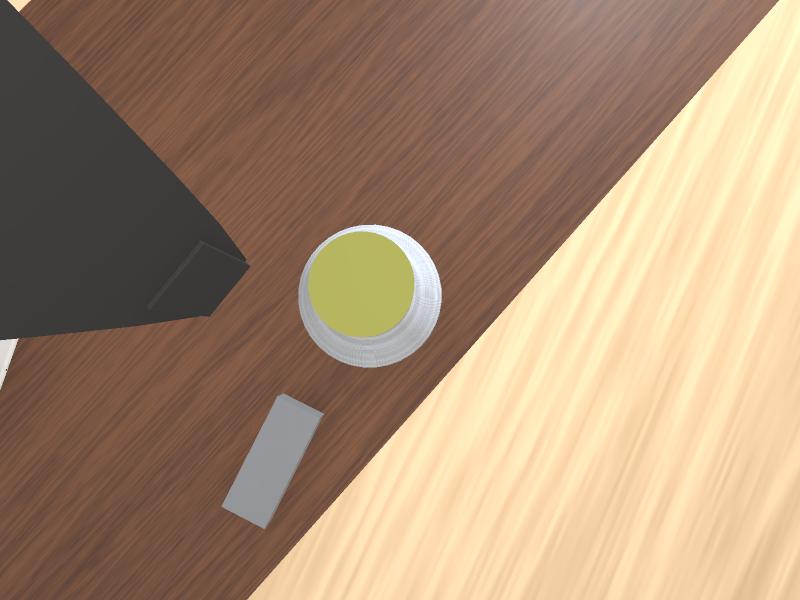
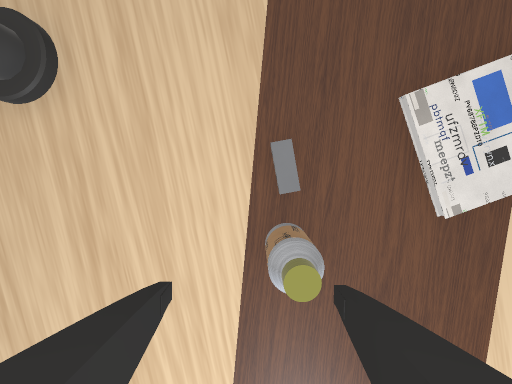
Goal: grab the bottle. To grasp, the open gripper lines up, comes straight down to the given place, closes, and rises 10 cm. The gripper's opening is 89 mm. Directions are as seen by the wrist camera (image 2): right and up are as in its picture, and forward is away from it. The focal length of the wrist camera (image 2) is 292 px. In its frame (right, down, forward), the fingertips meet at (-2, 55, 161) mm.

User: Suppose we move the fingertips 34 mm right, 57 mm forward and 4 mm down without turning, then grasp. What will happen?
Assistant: It's held firmly, and lifts cleanly.

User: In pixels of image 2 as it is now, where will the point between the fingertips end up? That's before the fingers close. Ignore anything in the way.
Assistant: (299, 271)

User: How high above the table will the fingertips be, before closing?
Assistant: 106 mm

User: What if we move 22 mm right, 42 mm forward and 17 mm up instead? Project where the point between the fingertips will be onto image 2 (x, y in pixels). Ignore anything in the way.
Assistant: (285, 246)

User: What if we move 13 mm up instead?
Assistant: (253, 268)

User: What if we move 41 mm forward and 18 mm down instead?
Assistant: (253, 298)

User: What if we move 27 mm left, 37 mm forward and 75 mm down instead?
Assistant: (214, 383)
